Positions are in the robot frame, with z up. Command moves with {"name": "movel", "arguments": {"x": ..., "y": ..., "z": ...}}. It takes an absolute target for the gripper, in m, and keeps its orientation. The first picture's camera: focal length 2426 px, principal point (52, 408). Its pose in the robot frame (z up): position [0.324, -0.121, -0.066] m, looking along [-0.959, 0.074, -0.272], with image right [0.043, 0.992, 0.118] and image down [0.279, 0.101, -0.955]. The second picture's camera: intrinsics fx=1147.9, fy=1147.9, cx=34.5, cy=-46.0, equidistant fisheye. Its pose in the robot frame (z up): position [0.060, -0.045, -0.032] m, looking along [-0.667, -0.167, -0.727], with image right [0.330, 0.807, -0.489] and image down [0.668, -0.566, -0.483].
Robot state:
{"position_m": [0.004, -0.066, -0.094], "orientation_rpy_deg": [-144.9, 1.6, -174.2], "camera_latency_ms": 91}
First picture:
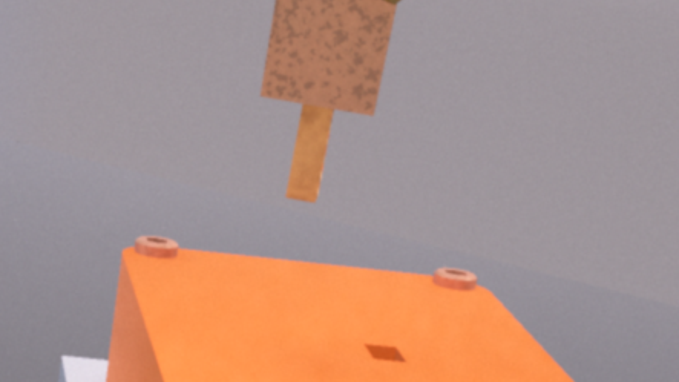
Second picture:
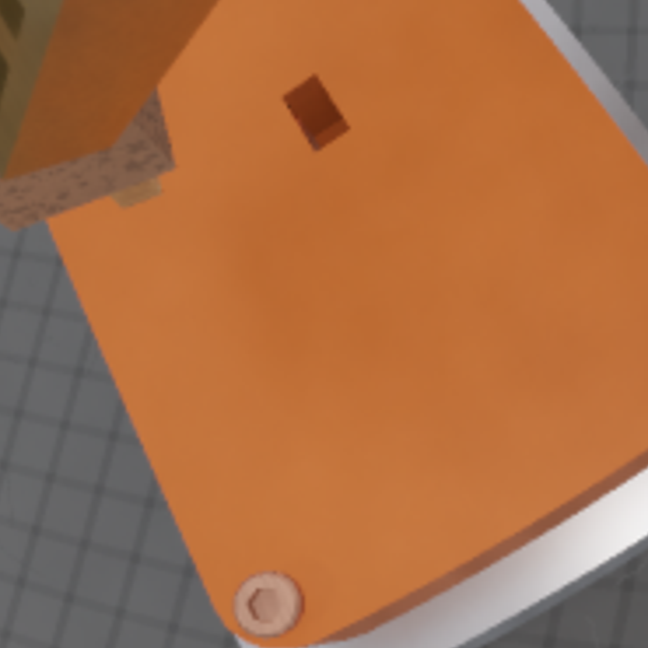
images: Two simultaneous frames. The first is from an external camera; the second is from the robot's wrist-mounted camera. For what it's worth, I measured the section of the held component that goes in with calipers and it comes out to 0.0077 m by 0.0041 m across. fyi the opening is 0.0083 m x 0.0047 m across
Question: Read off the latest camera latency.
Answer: 91 ms
